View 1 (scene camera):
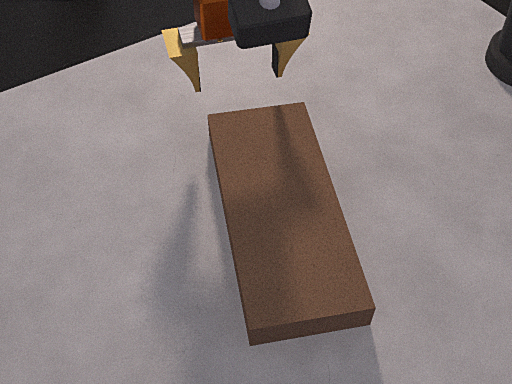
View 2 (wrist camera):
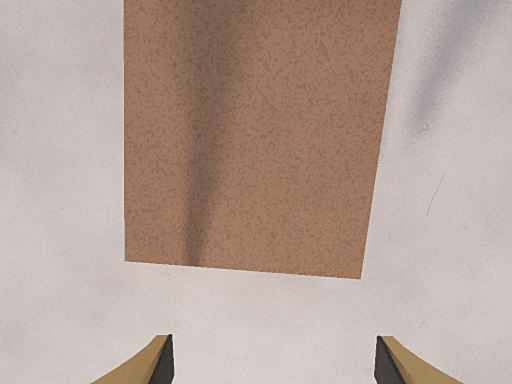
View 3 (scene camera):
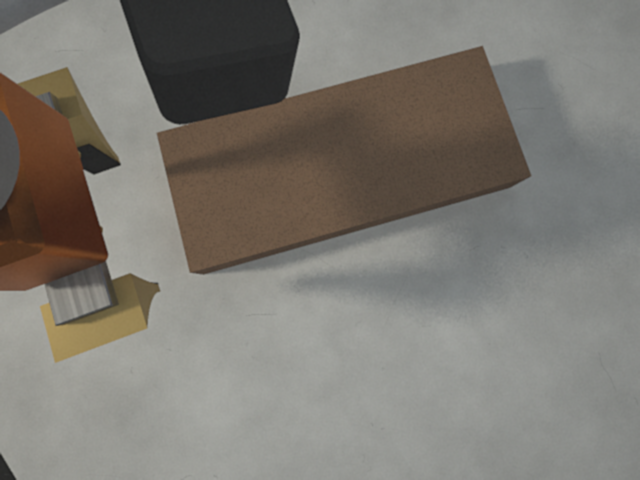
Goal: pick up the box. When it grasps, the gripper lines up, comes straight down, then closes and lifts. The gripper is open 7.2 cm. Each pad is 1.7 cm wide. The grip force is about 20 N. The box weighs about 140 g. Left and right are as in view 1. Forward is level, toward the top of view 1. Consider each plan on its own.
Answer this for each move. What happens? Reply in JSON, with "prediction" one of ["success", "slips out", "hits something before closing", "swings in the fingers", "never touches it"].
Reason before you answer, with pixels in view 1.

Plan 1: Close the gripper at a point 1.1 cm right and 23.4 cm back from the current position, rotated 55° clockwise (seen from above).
Open fingertips: [207, 274] and [286, 335]
Their height above the table: 4.4 cm
Way in: clear.
Between the pads: nothing. They close 1.7 cm short of it.
Answer: {"prediction": "never touches it"}

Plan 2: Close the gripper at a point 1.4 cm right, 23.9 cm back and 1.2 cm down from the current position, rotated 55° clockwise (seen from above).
Open fingertips: [212, 289] and [290, 350]
Their height above the table: 3.2 cm
Way in: clear.
Between the pads: nothing. They close 0.5 cm short of it.
Answer: {"prediction": "never touches it"}
